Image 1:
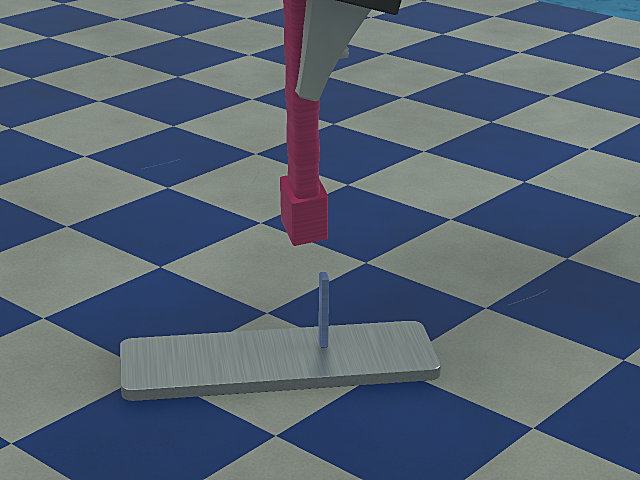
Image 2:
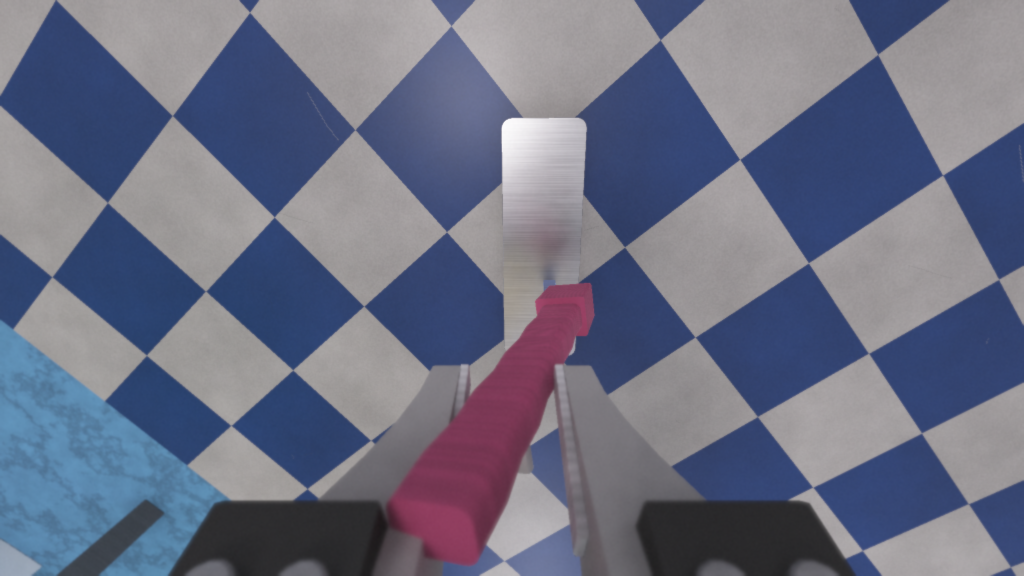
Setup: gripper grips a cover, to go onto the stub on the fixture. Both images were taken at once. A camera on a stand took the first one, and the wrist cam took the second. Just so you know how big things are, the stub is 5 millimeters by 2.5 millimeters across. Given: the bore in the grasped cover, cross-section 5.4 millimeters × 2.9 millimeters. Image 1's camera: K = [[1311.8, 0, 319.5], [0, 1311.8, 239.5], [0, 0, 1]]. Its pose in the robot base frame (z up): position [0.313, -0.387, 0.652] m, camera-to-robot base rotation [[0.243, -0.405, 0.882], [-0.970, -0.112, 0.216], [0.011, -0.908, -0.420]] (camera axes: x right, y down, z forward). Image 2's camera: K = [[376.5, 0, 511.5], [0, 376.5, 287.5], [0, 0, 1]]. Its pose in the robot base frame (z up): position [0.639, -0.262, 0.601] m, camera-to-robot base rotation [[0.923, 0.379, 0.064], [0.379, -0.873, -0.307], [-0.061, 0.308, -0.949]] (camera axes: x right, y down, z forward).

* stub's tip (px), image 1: x=324, y=274
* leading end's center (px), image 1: x=304, y=229
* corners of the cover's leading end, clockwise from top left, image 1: x=280, y=219, x=315, y=212, x=328, y=239, x=293, y=247
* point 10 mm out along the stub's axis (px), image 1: x=324, y=244
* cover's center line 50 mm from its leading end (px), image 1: x=302, y=91
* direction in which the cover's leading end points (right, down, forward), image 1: [0.01, 0.77, 0.64]
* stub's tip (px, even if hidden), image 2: x=551, y=302
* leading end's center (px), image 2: x=571, y=301
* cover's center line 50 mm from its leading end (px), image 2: x=528, y=371
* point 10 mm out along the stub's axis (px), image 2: x=552, y=313
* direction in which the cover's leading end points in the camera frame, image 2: [0.31, -0.24, 0.92]
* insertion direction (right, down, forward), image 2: [0.06, -0.31, 0.95]
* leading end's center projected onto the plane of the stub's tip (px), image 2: x=567, y=288
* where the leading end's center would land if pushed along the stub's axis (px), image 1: x=304, y=267
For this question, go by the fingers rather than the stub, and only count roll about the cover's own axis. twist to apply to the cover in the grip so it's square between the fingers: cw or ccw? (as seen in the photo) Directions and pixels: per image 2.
cw
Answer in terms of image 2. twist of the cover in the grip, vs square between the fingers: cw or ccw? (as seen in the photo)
ccw
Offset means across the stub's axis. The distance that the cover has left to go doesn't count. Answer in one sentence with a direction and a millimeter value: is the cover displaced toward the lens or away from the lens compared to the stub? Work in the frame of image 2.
It is displaced 4.2 mm toward the lens.
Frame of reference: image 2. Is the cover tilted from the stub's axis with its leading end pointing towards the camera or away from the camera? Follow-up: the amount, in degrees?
away, 6 degrees
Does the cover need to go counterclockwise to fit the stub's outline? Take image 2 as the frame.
No
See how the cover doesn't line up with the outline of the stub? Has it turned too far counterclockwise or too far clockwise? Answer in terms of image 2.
counterclockwise
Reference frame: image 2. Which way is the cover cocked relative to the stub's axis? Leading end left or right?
right
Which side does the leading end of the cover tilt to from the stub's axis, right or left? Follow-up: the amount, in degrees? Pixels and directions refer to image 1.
right, 1 degree
